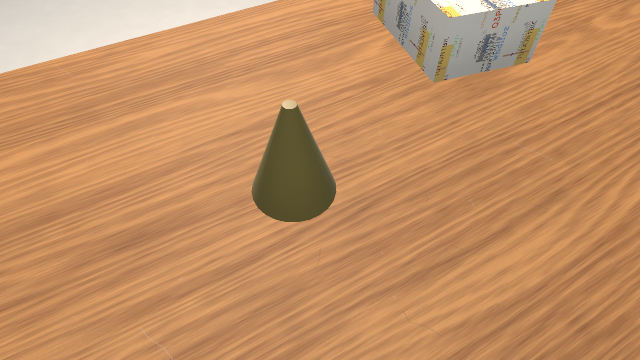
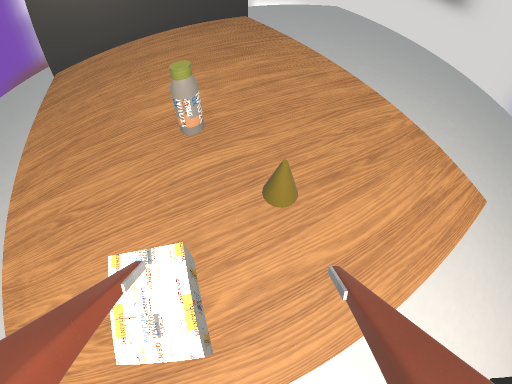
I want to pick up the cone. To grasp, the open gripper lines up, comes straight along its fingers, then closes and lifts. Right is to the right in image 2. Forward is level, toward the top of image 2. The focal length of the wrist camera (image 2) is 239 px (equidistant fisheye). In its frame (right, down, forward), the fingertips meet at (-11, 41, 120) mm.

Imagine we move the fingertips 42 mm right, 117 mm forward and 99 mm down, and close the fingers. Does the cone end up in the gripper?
No

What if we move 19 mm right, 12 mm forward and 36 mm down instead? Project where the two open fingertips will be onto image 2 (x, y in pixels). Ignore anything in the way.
(194, 266) and (337, 266)

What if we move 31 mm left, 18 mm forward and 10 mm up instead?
(100, 225) and (270, 233)

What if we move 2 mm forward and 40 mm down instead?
(168, 279) and (311, 282)
